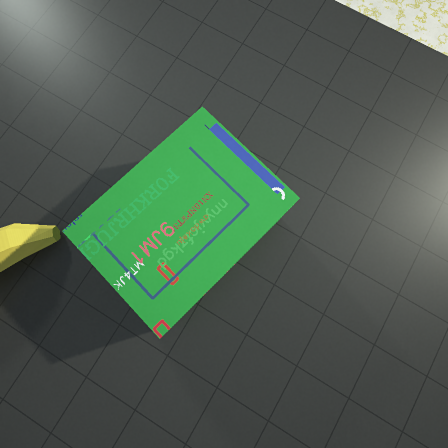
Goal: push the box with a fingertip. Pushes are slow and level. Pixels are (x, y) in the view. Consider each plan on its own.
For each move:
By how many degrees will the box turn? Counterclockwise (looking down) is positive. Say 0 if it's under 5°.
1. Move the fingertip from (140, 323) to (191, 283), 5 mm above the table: 18
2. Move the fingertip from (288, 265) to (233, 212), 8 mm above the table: 21
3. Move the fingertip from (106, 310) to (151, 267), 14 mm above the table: 0
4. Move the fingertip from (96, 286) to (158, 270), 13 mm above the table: 11
